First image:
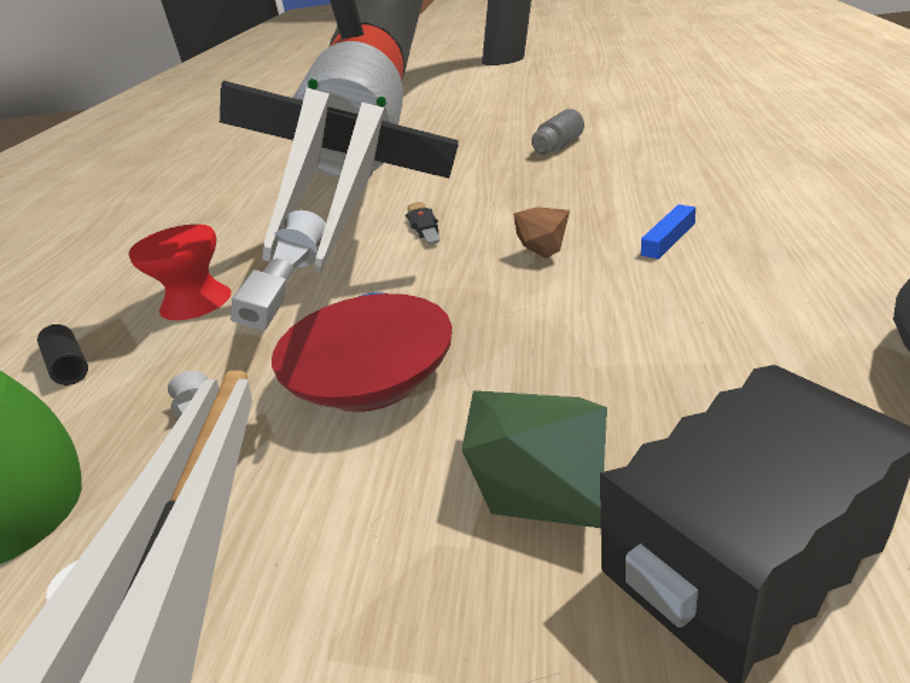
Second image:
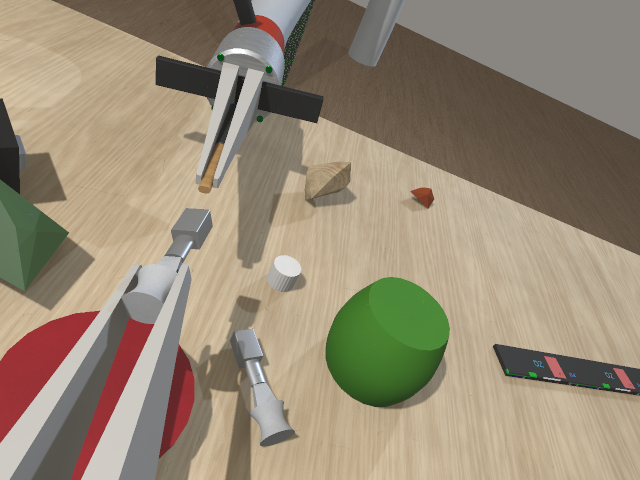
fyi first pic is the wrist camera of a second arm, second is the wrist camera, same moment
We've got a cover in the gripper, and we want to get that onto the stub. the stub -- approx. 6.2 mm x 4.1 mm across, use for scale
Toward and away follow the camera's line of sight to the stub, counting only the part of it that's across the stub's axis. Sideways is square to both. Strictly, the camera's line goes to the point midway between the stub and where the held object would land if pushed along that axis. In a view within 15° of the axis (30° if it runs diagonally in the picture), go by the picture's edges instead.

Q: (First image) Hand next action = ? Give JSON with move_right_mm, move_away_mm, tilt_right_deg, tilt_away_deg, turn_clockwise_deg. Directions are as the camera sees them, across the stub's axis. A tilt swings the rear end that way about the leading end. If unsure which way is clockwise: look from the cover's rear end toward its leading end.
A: {"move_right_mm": 3.8, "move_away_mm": 1.2, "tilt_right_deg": -6, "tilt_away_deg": 4, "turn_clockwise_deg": 15}
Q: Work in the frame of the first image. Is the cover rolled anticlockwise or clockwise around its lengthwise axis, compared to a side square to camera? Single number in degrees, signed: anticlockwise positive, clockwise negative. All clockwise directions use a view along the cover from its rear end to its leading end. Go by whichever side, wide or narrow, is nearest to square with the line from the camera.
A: -22
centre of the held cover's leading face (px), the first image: [248, 315]
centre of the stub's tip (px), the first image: [236, 376]
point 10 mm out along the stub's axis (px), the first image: [245, 354]
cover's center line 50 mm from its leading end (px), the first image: [299, 239]
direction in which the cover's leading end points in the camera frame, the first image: [-0.13, 0.59, -0.80]
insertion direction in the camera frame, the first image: [0.00, 0.59, -0.81]
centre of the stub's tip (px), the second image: [204, 189]
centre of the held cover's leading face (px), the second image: [199, 217]
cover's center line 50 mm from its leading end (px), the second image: [153, 291]
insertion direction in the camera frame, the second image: [0.00, -0.62, 0.79]
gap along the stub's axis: 26.7 mm
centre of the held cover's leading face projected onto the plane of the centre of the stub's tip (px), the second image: [210, 186]
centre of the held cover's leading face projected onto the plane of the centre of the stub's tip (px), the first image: [224, 368]
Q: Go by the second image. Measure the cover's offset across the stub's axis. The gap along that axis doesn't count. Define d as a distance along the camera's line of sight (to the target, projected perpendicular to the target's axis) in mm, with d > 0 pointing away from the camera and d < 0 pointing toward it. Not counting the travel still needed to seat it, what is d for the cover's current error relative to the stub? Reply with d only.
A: -3.3
